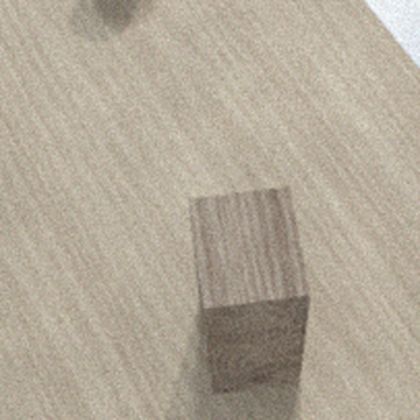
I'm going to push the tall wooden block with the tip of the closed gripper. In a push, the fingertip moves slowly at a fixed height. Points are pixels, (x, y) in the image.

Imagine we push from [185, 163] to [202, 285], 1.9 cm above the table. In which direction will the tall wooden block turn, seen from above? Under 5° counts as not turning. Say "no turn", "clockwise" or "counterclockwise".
counterclockwise
